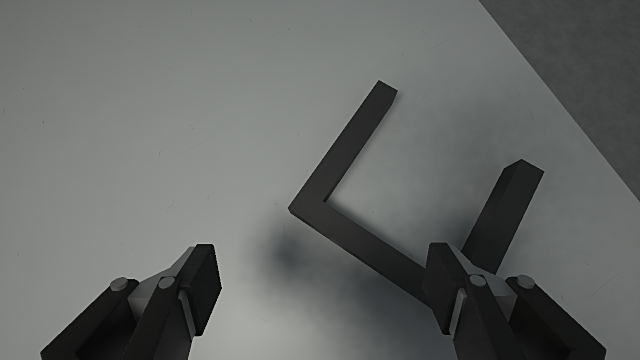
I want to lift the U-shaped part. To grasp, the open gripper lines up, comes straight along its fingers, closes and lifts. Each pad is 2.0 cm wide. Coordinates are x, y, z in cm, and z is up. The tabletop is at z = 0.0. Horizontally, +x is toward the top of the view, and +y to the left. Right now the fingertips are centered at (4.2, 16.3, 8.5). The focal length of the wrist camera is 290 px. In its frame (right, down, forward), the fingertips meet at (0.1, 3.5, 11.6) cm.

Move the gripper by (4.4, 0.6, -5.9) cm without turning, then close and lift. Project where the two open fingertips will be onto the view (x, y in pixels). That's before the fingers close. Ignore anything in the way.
(247, 195) and (377, 194)

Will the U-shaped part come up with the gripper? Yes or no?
No
